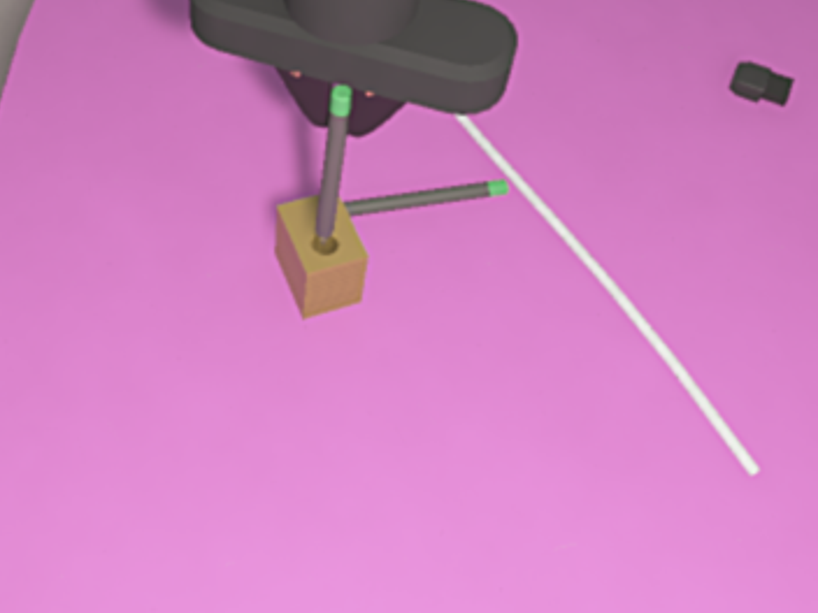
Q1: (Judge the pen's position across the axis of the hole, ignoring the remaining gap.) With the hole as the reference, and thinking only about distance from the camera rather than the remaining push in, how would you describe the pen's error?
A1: Closer to the camera than the target
